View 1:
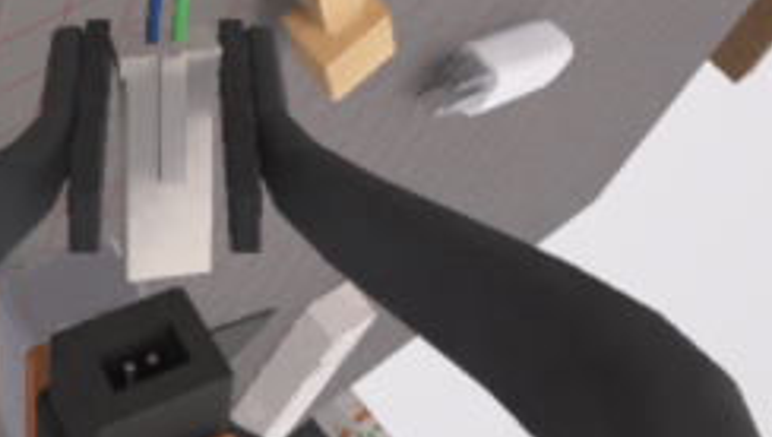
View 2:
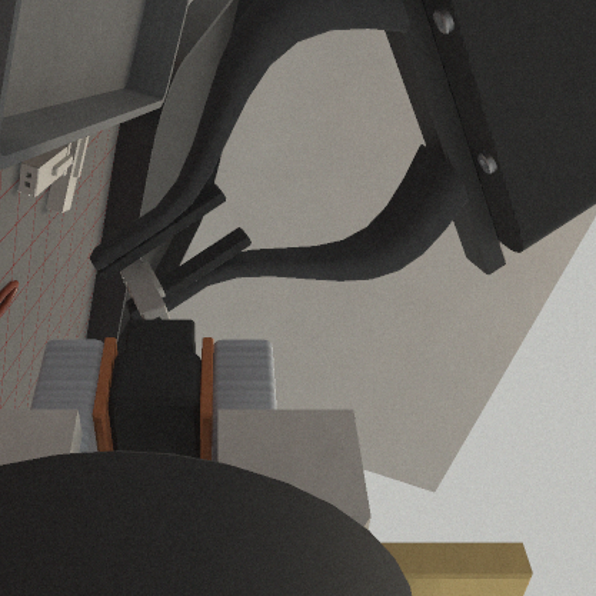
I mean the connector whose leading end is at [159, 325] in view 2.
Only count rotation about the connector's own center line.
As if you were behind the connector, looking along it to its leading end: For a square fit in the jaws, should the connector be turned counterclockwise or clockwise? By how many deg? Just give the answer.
clockwise, 12°
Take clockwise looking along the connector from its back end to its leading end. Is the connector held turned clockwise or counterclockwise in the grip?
counterclockwise
